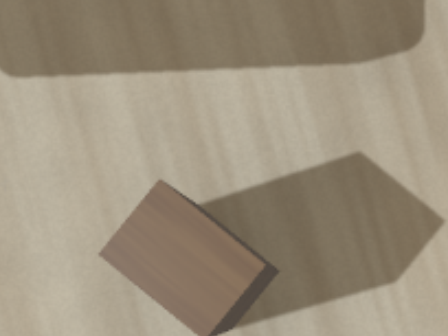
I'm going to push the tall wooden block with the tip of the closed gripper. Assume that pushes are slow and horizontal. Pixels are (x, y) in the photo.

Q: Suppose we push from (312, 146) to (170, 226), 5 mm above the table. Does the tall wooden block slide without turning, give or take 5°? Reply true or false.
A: false
